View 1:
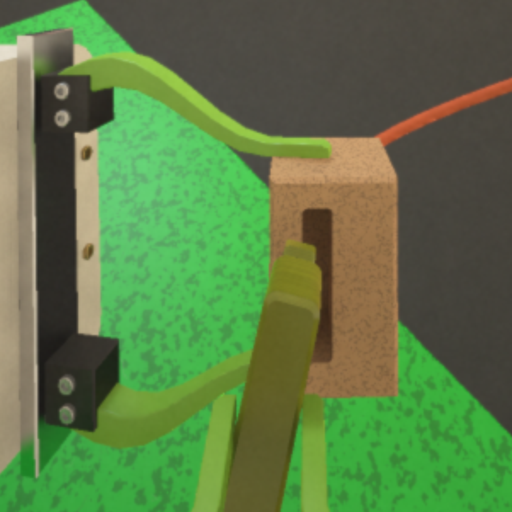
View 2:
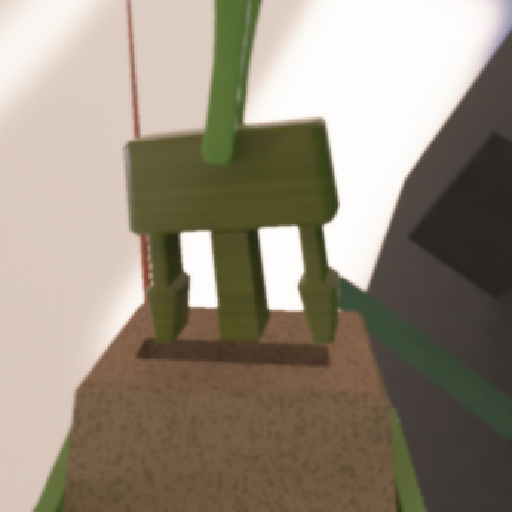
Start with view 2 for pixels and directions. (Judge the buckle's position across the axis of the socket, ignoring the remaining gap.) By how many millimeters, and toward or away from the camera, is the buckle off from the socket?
8.0 mm toward the camera.

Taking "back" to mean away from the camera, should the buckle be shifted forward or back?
back

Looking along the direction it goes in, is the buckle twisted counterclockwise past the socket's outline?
No.

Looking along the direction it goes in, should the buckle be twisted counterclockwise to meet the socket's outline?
Yes.

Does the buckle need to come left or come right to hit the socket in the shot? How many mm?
Left, 2.3 mm

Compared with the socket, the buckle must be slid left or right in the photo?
Left

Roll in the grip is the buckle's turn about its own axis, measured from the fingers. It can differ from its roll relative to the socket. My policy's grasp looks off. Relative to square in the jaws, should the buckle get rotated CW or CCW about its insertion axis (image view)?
CCW

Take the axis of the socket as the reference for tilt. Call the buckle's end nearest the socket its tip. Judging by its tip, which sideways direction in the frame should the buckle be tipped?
Left

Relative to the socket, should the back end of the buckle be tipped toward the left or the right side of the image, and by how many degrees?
Toward the right side, 8.8 degrees

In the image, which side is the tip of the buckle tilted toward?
Right

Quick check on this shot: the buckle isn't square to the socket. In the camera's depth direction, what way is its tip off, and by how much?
Away from the camera, 3.2°
